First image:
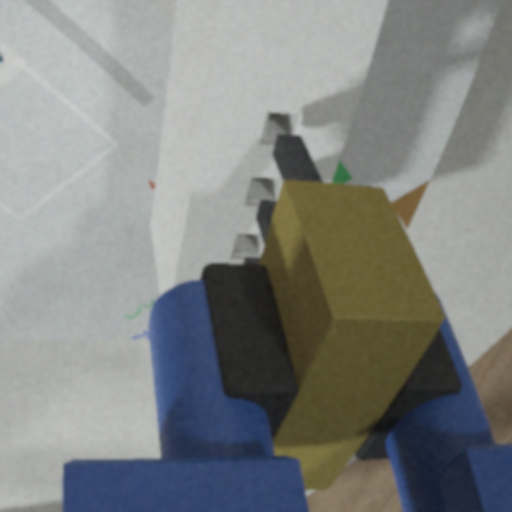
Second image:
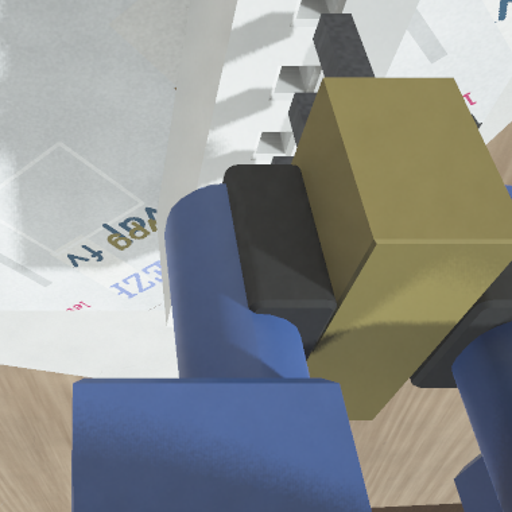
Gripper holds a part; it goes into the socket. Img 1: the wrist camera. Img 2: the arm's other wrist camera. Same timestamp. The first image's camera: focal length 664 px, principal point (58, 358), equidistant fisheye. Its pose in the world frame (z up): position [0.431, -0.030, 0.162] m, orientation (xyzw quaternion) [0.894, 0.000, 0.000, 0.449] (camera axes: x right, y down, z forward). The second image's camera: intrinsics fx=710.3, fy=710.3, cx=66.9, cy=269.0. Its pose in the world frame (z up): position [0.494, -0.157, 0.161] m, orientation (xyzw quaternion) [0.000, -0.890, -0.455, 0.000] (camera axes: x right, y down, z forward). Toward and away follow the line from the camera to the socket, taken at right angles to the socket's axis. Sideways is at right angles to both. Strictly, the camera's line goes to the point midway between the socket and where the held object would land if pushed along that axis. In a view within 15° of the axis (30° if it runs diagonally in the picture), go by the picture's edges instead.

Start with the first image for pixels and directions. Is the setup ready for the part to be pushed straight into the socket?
Yes. It's lined up and straight, so push it straight in.
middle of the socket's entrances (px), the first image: (266, 192)
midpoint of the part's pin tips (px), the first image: (269, 209)
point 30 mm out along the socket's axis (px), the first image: (313, 344)
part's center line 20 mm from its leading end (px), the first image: (300, 307)
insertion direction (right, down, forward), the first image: [0.00, -0.80, 0.60]
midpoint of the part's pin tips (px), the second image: (304, 102)
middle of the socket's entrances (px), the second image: (295, 83)
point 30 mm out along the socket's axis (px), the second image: (344, 257)
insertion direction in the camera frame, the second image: [0.00, -0.81, 0.59]
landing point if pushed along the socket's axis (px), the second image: (298, 82)
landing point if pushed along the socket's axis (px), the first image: (263, 192)
